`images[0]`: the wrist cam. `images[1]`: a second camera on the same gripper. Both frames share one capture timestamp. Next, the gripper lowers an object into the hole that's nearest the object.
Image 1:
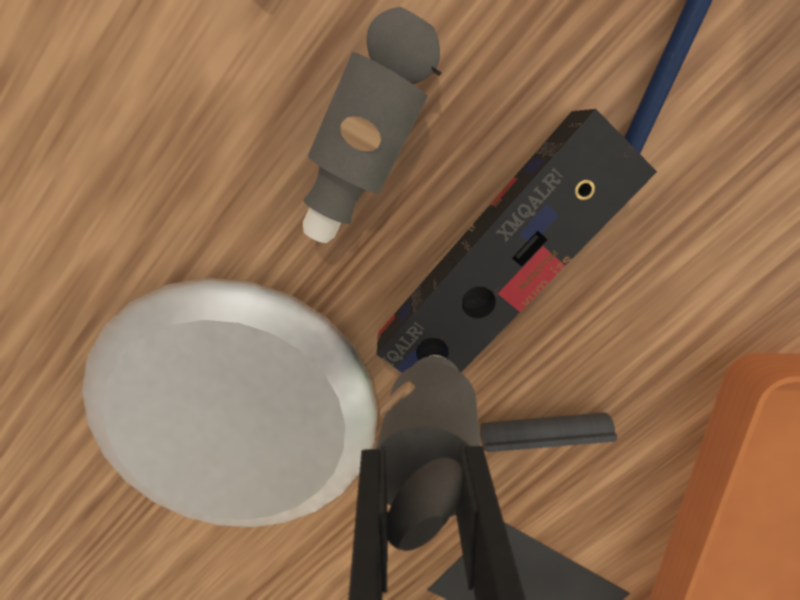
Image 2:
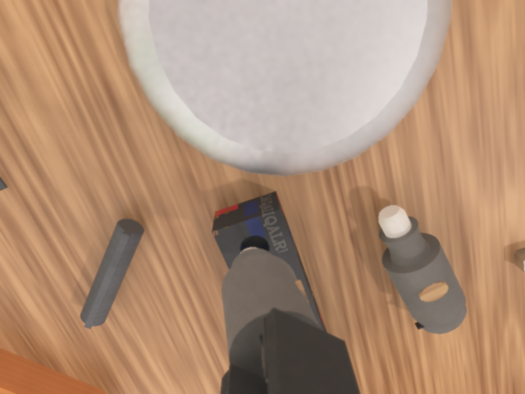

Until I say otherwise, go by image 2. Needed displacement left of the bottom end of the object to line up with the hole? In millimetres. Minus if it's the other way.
-2

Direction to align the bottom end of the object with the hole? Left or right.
right

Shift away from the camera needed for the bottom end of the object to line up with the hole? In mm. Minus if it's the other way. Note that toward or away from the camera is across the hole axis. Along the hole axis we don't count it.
0

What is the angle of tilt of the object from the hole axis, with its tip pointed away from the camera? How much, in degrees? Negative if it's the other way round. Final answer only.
5

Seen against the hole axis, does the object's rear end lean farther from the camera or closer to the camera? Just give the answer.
closer

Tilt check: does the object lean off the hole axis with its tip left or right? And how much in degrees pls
7° left

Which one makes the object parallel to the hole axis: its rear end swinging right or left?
left
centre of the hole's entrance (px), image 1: (432, 352)
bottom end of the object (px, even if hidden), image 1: (435, 367)
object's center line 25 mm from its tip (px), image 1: (432, 404)
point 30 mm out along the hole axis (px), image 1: (440, 398)
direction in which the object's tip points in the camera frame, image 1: [0.12, -0.30, 0.95]
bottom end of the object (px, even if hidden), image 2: (250, 257)
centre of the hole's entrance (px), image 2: (254, 248)
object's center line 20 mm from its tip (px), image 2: (258, 283)
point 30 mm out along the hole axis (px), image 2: (256, 292)
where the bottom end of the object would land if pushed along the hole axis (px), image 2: (250, 248)
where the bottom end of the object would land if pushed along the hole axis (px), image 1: (434, 356)
